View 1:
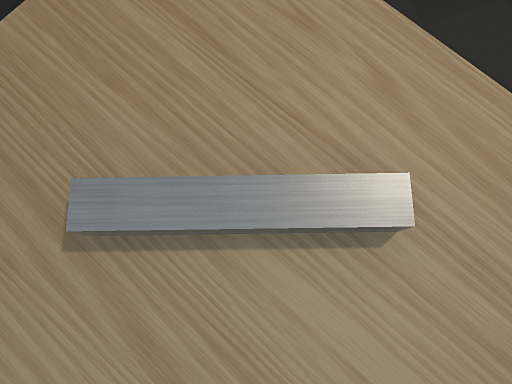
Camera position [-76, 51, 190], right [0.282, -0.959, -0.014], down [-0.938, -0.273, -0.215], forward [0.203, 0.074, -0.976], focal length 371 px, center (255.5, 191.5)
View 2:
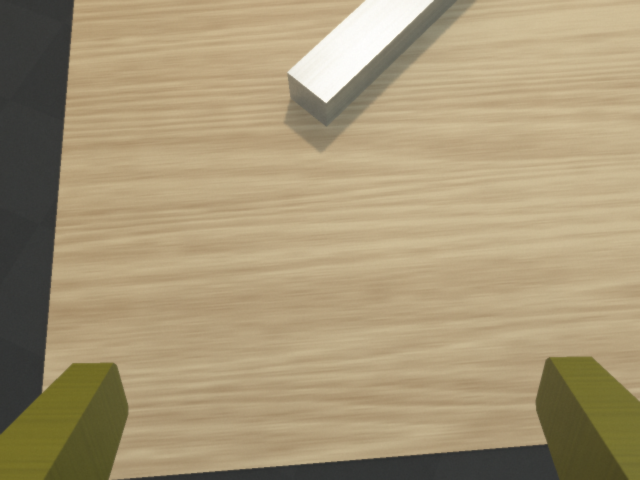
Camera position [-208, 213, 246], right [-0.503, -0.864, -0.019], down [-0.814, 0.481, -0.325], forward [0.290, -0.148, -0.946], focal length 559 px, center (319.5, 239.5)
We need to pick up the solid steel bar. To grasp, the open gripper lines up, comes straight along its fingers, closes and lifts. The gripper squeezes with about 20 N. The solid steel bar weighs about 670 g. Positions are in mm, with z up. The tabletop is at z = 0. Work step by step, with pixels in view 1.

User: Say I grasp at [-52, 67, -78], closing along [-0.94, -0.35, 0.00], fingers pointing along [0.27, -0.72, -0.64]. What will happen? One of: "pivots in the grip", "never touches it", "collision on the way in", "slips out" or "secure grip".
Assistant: Open fingertips: [245, 179] and [252, 292]
Their height above the table: -78 mm
Way in: a finger hits the table at [39, 331].
Answer: collision on the way in
